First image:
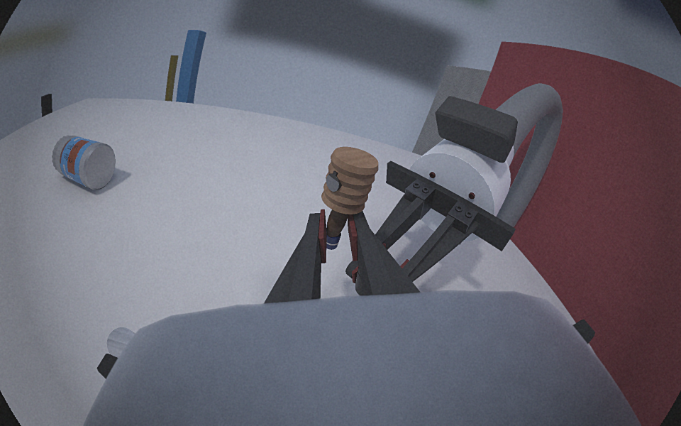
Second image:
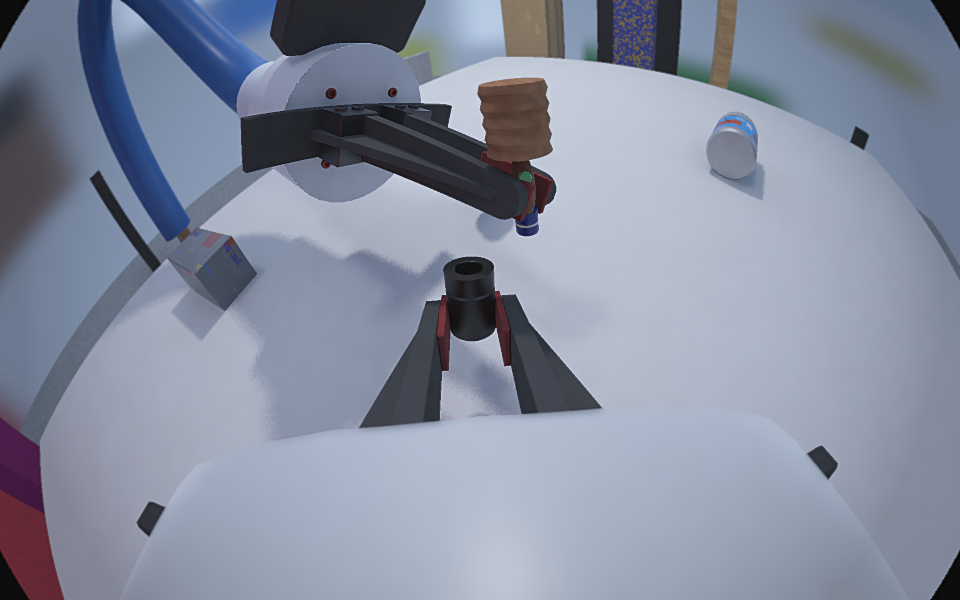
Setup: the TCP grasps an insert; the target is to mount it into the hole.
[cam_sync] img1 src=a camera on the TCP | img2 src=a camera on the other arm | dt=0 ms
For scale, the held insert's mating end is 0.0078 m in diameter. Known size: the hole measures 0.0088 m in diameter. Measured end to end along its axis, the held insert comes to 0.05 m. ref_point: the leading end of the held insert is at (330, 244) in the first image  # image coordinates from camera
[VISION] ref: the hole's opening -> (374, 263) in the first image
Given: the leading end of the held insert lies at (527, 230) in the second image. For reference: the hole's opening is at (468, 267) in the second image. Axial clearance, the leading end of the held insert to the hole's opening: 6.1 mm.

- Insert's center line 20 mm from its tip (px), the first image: (339, 214)
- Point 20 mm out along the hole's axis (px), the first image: (381, 235)
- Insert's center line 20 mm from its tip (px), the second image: (522, 176)
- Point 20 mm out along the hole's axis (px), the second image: (463, 205)
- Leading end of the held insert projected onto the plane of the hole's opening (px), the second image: (527, 246)
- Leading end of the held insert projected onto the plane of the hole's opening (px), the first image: (329, 252)
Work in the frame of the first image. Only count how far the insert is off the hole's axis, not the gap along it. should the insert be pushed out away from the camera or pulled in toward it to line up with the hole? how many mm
pulled in toward the camera, 3.5 mm
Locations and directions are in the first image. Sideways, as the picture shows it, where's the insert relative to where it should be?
Too far left
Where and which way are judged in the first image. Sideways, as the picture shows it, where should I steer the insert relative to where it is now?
Further right
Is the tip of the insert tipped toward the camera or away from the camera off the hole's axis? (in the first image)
Toward
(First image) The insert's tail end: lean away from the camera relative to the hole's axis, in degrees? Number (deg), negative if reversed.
3
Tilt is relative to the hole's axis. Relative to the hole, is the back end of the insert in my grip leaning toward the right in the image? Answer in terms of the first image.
Yes
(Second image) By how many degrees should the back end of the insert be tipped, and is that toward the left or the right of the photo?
6°, toward the right.
